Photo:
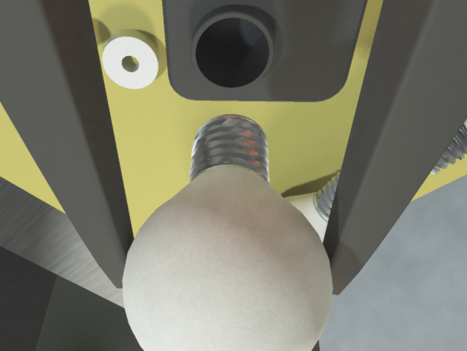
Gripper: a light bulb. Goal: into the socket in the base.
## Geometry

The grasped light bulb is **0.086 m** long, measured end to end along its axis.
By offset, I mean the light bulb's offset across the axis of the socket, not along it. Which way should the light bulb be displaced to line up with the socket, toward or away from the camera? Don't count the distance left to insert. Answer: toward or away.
toward

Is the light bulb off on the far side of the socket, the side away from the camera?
Yes
